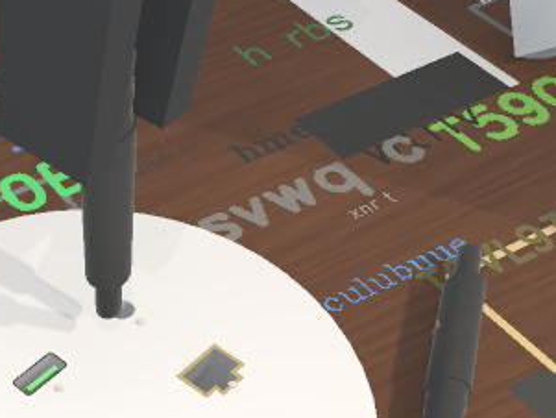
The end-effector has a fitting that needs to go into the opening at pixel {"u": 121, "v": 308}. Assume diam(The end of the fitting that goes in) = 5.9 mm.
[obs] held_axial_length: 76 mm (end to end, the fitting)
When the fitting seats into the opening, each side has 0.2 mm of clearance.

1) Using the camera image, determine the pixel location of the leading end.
[108, 308]
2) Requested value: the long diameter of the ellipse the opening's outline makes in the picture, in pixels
26
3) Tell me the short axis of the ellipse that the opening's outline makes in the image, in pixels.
19
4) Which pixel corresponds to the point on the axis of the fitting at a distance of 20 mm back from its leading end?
[108, 249]
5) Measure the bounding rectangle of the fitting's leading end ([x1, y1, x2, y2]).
[95, 297, 121, 319]
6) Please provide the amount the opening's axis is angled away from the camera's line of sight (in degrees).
45
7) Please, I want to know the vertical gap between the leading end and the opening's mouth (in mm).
9
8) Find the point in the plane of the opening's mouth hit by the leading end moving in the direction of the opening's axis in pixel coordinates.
[103, 335]
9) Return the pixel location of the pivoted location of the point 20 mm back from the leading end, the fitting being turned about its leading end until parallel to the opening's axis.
[123, 237]
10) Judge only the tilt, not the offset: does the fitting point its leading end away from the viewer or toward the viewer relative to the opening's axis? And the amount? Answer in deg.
10° away
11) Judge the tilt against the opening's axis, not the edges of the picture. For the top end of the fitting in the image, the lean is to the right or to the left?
left
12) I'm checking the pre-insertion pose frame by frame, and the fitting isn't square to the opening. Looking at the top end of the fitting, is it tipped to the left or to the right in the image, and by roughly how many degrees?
To the left, about 7°
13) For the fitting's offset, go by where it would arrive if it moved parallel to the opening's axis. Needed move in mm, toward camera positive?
-9 mm
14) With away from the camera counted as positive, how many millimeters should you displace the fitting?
9 mm
